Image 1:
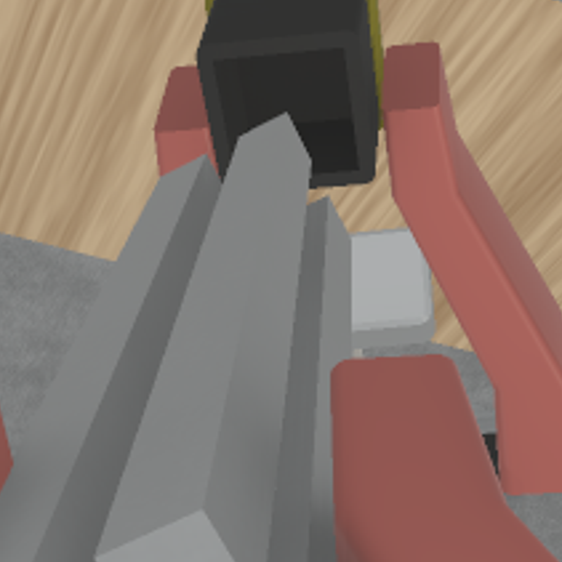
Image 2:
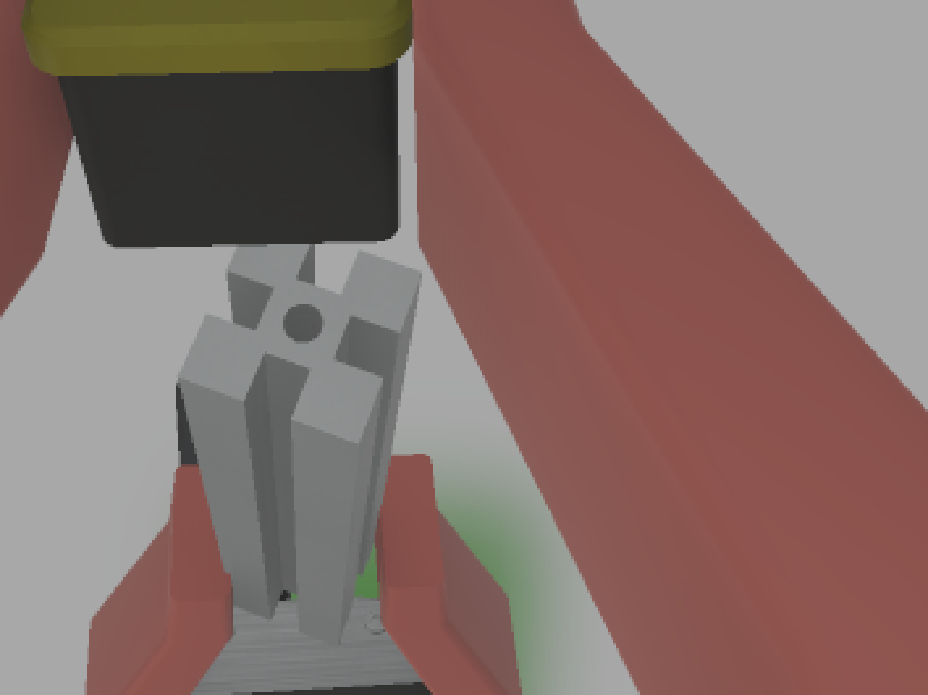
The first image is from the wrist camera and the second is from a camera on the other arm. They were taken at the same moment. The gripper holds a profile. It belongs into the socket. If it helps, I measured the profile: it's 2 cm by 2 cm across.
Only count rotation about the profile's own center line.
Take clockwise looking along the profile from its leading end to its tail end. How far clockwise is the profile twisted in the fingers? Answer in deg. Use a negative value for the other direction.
23
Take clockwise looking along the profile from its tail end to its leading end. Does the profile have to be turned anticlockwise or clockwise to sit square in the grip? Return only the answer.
clockwise
